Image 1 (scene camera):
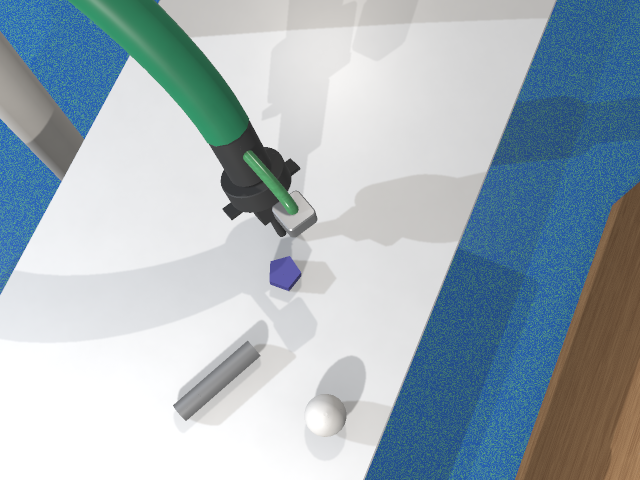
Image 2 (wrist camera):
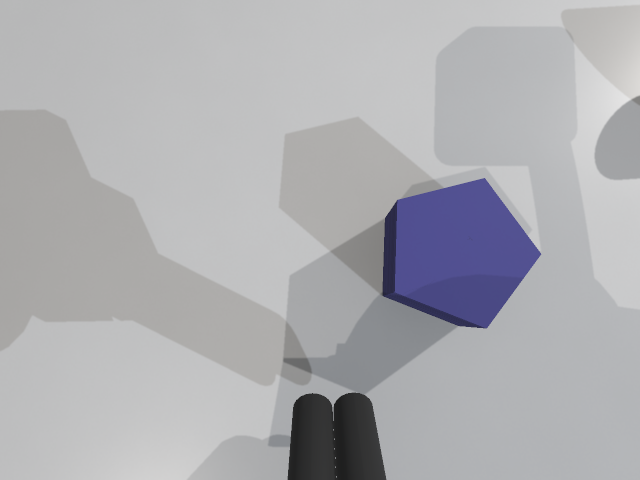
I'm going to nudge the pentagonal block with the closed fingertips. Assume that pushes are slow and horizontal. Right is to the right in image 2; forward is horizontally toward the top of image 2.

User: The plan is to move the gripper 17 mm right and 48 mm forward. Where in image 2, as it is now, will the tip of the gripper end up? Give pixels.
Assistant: [388, 246]

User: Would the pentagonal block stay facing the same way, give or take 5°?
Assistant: No
